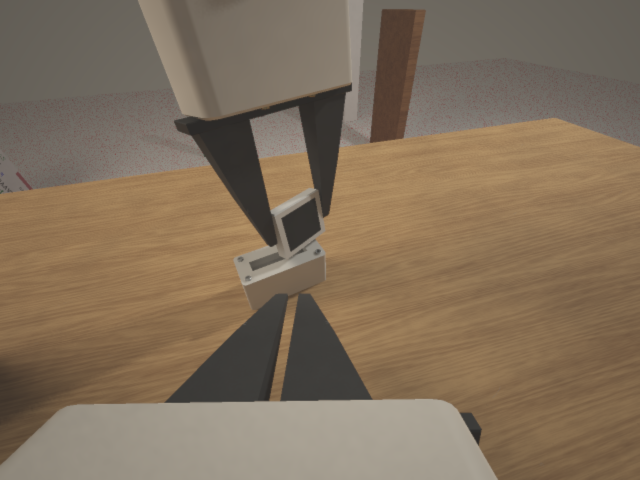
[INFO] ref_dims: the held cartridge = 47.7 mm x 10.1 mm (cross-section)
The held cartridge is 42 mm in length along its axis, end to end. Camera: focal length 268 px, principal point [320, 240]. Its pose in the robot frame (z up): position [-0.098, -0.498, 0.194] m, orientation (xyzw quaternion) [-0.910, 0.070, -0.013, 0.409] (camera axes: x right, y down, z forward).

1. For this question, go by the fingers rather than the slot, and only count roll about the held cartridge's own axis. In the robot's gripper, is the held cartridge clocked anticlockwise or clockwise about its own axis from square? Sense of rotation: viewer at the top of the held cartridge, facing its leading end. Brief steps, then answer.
Across its leading end, its midline runs from [284, 257] to [320, 230]
Square in the fingers, that would run from [282, 256] to [323, 231]
So it's rolled about 7° anticlockwise
Final answer: anticlockwise
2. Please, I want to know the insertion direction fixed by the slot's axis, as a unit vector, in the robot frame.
[0.00, 0.00, -1.00]
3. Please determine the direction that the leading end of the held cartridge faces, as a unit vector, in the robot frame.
[0.11, -0.14, -0.98]
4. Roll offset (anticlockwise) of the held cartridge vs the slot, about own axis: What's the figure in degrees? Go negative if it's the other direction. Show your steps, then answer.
Across its leading end, its midline runs from [284, 257] to [320, 230]
Matched to the slot, that would run from [279, 253] to [326, 234]
So it's rolled about 21° anticlockwise
Final answer: 21
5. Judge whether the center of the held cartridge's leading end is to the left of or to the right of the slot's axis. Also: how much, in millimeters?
right, 22.8 mm
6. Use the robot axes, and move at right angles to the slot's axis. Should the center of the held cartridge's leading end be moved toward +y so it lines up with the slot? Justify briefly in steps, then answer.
Move to the right ≈ -22.8 mm, along [1.00, 0.04, 0.00]
Move further from the camera ≈ -8.0 mm, along [-0.04, 1.00, 0.00]
y: -22.8 × 0.04 + -8.0 × 1.0 = -8.9 mm
Final answer: no
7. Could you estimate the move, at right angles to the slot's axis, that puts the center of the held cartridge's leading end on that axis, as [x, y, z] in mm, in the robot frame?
[-22.5, -8.9, 0.0]
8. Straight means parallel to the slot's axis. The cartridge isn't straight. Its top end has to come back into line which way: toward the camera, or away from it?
toward
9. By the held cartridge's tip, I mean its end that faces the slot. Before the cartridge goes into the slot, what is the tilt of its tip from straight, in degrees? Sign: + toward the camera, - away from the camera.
+8°
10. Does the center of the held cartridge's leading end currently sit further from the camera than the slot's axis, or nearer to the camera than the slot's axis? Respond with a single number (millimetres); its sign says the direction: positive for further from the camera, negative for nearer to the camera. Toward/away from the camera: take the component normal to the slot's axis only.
8.0
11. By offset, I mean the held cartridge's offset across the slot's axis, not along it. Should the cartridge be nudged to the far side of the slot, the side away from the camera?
No
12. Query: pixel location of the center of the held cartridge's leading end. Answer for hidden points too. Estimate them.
[303, 243]
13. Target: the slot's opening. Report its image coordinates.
[278, 256]
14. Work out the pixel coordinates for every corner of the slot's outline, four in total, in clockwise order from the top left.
[248, 262], [302, 243], [307, 250], [252, 271]
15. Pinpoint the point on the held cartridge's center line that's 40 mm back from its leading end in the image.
[293, 202]
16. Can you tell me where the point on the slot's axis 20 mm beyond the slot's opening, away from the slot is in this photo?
[275, 238]
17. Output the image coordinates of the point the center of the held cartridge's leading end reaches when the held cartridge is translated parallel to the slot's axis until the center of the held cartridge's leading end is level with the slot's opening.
[303, 246]
